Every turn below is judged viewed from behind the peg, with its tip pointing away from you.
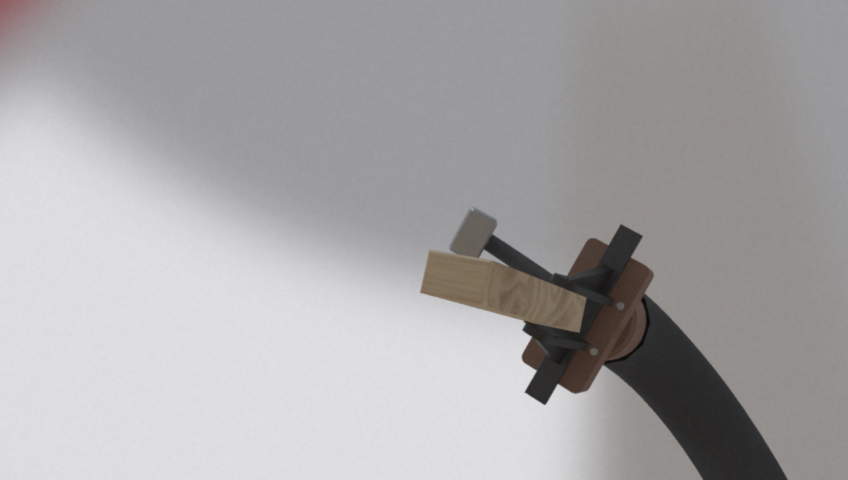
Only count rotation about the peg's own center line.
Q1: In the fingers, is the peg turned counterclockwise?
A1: No

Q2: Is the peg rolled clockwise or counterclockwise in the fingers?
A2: Clockwise
